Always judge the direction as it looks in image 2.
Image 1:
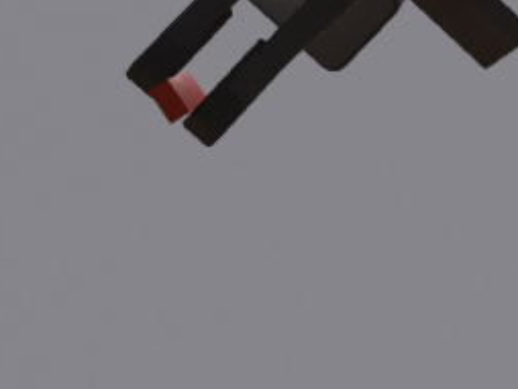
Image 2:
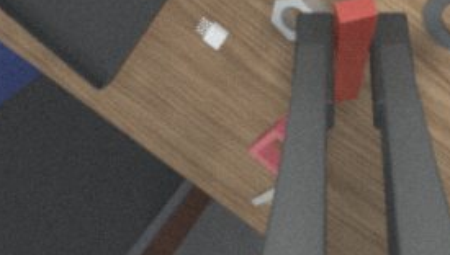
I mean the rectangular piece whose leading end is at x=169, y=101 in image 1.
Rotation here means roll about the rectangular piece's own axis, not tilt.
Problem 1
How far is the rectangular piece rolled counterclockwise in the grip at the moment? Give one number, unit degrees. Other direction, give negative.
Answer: 14
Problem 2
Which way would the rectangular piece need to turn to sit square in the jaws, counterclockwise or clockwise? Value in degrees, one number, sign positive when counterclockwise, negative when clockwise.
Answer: -14
